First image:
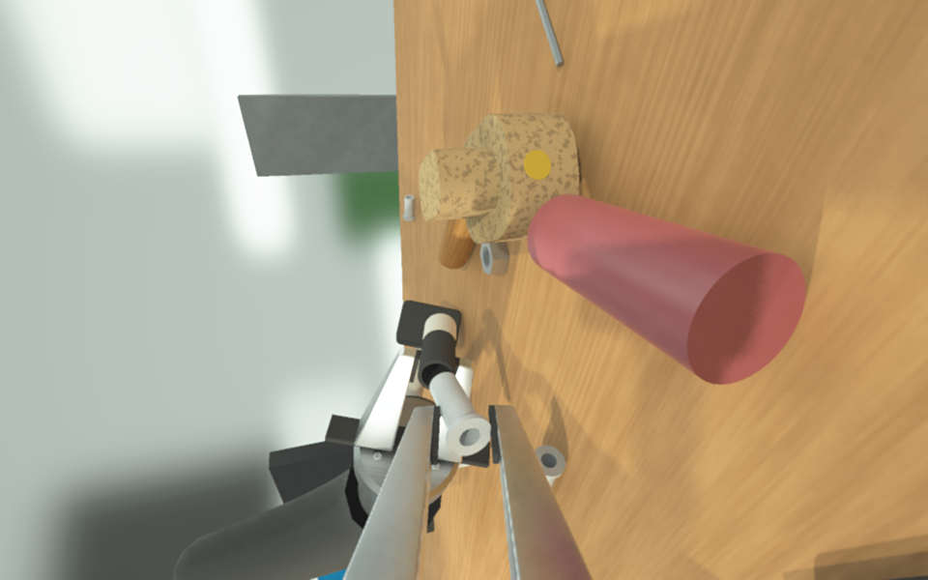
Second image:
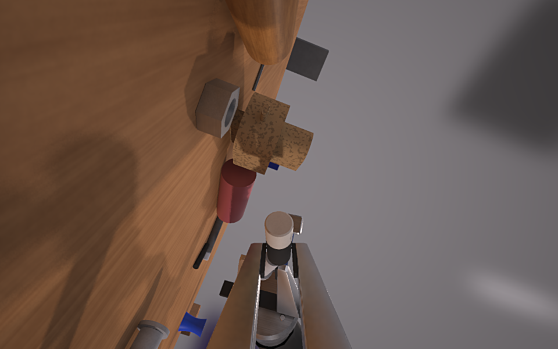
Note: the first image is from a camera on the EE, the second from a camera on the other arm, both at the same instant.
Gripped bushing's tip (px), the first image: [443, 384]
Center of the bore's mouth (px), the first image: [436, 376]
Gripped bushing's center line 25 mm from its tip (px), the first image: [466, 429]
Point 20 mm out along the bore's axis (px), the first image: [433, 411]
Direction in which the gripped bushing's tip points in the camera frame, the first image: [-0.33, -0.39, 0.86]
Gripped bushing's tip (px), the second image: [274, 257]
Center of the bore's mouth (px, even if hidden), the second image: [278, 253]
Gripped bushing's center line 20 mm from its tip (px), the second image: [265, 265]
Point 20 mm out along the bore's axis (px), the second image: [278, 265]
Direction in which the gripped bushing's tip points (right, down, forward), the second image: [0.32, -0.55, -0.77]
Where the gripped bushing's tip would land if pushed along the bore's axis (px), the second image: [273, 254]
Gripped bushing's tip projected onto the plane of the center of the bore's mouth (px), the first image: [444, 377]

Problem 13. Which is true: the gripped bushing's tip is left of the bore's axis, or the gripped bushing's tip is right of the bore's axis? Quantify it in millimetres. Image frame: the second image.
Left, 3.2 mm

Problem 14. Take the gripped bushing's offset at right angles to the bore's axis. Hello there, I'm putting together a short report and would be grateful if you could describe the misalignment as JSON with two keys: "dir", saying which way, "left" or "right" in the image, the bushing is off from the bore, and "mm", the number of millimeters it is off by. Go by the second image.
{"dir": "left", "mm": 3.2}

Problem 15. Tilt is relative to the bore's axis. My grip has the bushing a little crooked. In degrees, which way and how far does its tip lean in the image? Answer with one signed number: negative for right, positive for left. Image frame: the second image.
-18°

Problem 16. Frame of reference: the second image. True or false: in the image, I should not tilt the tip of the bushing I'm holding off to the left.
False

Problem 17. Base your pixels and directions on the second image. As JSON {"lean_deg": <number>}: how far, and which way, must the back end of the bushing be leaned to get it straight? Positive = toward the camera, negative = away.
{"lean_deg": 5}

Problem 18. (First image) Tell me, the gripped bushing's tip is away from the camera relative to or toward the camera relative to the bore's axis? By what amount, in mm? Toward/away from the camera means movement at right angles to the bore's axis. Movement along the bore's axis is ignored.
Away, 0.7 mm

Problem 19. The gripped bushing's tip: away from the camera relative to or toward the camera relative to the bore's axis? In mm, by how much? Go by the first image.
Away, 0.7 mm
